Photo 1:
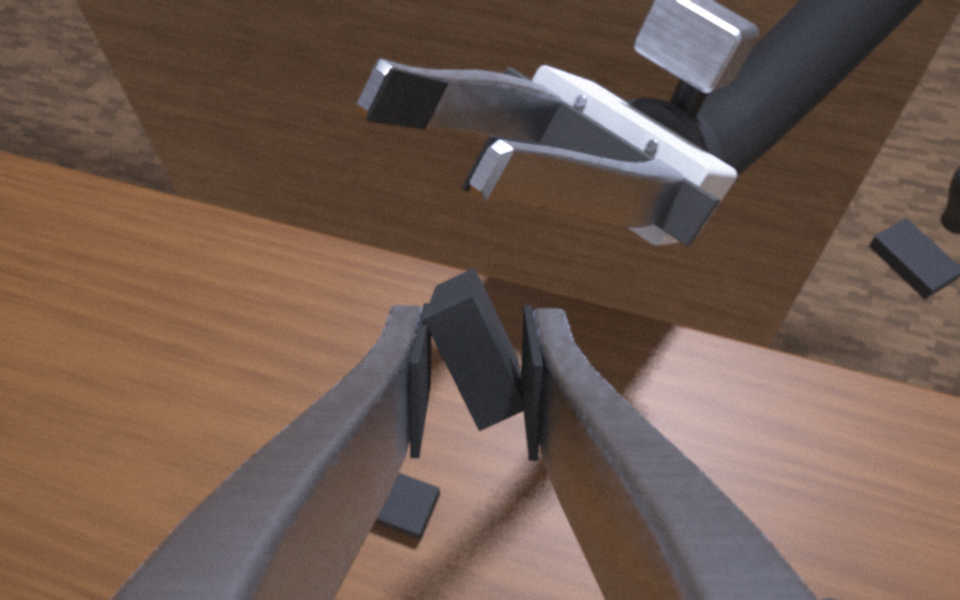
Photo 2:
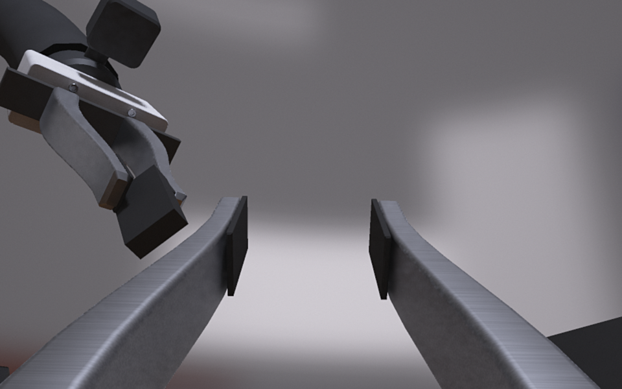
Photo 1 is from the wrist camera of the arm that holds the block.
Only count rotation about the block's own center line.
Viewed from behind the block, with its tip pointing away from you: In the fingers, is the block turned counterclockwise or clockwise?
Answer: Counterclockwise
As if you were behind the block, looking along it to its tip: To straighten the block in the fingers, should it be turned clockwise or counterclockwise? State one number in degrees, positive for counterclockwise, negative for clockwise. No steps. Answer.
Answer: -26.8
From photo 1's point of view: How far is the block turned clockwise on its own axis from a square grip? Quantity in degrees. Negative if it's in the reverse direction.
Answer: -26.8
